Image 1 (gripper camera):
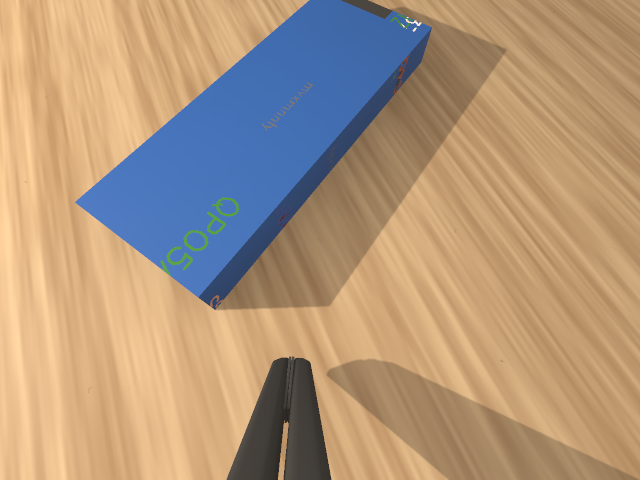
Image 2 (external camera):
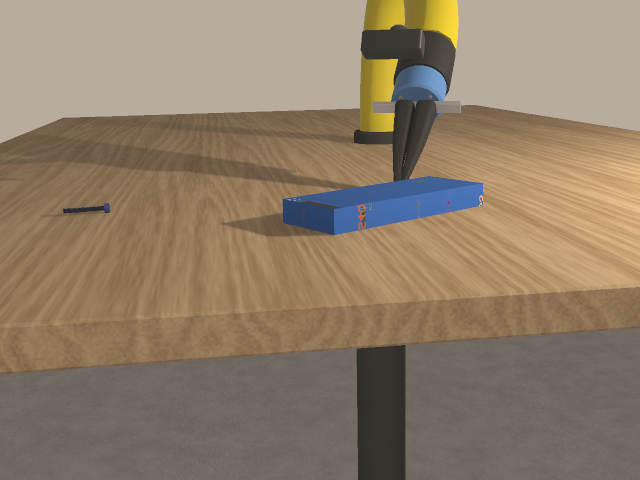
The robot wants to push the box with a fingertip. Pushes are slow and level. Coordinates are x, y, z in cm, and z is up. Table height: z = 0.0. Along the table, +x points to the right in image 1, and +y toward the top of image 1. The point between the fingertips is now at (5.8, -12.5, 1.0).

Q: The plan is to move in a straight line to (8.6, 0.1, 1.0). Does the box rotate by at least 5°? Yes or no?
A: Yes
